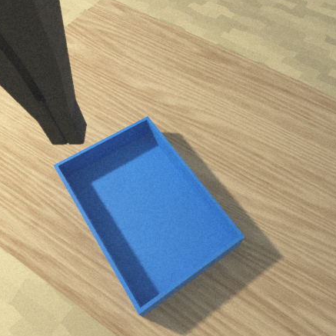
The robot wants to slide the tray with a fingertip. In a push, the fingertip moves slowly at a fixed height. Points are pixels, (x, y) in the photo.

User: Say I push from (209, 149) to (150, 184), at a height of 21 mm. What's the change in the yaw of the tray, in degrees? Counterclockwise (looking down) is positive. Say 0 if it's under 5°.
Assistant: 12
